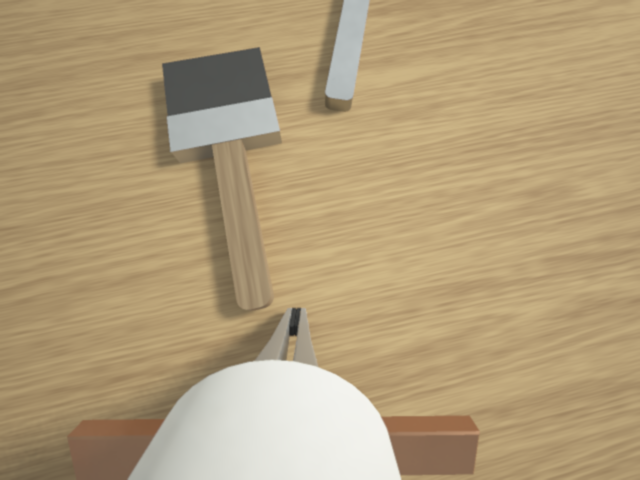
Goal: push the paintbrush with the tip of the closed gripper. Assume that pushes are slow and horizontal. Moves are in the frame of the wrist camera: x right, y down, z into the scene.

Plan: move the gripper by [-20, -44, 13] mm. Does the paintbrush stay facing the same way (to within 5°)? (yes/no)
yes

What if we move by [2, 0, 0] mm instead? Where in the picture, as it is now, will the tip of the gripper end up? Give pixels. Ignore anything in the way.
[300, 312]

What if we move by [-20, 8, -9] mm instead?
[255, 331]
